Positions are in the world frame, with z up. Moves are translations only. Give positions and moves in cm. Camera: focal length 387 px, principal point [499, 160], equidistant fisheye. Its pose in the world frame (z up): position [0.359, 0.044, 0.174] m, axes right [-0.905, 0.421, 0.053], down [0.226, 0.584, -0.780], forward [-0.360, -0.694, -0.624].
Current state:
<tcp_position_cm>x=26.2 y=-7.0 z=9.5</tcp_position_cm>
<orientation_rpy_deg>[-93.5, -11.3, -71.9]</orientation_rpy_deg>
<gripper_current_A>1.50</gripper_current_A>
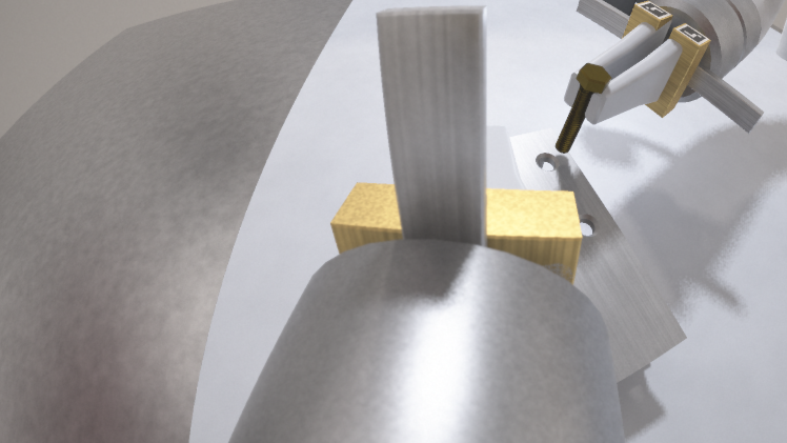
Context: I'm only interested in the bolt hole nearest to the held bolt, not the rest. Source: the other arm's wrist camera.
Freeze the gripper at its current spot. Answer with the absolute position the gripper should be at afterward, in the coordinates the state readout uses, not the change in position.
x=26.2 y=-7.0 z=9.5
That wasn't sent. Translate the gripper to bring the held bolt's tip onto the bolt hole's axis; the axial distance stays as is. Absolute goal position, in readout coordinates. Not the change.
x=27.1 y=-6.7 z=9.4
